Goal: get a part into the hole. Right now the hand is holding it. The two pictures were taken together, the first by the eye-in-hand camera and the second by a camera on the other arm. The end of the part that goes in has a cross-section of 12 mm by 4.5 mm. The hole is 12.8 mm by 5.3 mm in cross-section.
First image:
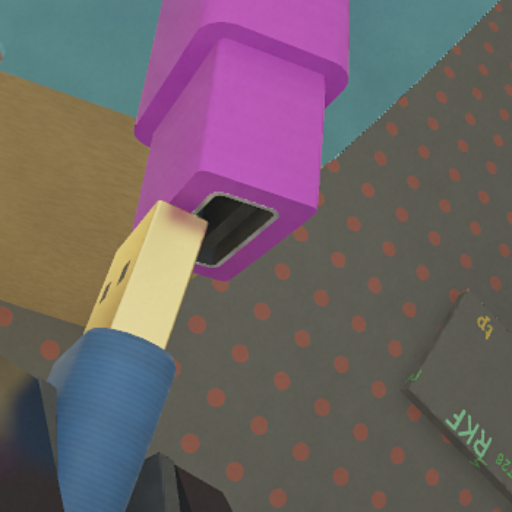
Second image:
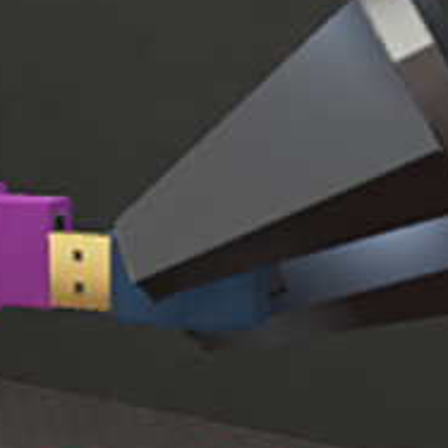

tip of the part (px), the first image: [160, 236]
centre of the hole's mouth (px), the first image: [214, 233]
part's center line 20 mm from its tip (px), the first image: [76, 454]
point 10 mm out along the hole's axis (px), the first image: [195, 343]
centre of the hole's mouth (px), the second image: [59, 252]
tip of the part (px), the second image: [55, 267]
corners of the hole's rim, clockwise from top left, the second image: [53, 216], [65, 213], [65, 287], [54, 291]
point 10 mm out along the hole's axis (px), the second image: [114, 255]
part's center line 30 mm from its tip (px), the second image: [219, 281]
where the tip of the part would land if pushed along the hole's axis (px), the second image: [50, 267]
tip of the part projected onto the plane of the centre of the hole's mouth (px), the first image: [162, 227]

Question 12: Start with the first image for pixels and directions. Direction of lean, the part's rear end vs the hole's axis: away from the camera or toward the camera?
toward

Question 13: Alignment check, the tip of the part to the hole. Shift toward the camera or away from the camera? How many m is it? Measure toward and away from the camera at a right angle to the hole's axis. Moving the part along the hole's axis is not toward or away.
toward, 0.0007 m

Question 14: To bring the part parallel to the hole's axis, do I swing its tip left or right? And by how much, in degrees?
left, 7.3°

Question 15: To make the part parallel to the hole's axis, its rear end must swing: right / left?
right

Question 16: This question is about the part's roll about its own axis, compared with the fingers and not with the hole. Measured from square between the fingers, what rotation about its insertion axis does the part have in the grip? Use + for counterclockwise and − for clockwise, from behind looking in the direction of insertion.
30.1°

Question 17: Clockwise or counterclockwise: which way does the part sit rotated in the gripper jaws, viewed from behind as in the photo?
Counterclockwise

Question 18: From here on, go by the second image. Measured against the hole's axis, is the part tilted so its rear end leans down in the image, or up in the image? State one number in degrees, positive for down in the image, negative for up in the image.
0.8

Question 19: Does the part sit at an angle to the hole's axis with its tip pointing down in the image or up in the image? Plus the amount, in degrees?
up, 0.8°

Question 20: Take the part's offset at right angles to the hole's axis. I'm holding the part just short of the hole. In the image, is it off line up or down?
down
